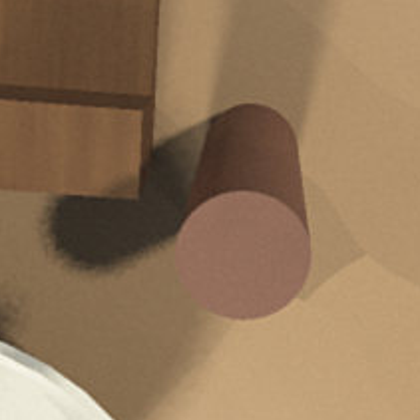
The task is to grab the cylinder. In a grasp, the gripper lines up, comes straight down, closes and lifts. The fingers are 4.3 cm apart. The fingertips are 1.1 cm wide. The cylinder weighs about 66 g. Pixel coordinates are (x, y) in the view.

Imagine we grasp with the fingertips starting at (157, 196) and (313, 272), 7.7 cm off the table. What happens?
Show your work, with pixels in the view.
Way in: clear.
The fingers overlap it by 2.7 cm from their tips.
Width at the pads: 2.9 cm
Once gripped, the pads press on it head-on.
Weight: about 66 g
Center of mass: (247, 193), 0.4 cm horizontally from the middle of where it's gripped
The pads can hold that.
Answer: It's held firmly, and lifts cleanly.
